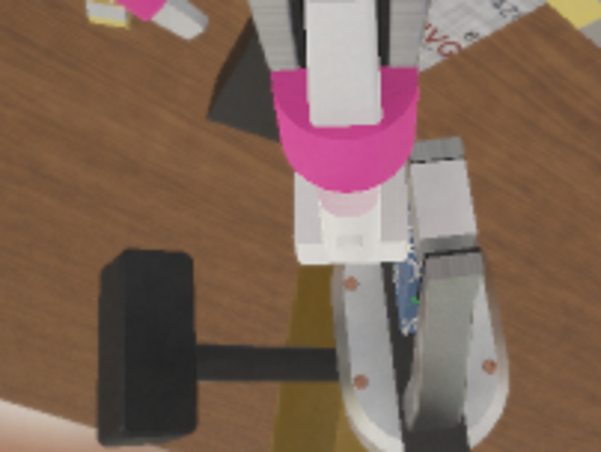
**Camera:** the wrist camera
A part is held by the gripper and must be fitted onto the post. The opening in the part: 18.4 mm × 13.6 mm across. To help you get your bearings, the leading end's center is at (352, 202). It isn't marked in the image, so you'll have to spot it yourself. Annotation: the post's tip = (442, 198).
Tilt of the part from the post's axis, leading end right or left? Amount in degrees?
right, 1 degree
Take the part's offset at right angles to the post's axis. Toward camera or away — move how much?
5 mm away from the camera.
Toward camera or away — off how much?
5 mm toward the camera.
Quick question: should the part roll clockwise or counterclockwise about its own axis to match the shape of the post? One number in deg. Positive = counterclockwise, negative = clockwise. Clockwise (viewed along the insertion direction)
5
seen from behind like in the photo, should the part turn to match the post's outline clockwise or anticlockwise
anticlockwise
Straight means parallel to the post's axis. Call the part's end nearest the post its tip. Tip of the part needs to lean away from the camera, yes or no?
Yes
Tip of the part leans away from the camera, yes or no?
No
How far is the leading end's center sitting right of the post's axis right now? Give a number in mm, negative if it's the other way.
-19
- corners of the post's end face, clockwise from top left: (409, 164), (464, 158), (477, 232), (420, 239)
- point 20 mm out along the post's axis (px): (449, 165)
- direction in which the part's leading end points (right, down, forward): [0.00, 0.57, 0.82]
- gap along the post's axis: 7 mm
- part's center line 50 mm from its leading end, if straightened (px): (345, 102)
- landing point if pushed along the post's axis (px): (352, 212)
